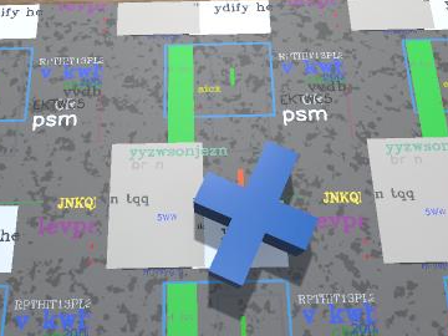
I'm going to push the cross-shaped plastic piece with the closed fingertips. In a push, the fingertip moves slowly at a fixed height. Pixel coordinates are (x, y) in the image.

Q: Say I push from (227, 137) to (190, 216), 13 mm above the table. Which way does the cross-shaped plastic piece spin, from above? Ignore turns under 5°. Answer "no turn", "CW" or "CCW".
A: CCW

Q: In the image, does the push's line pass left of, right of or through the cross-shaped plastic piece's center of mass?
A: Left of it

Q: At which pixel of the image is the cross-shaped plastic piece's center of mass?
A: (252, 215)

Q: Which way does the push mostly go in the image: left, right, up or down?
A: down
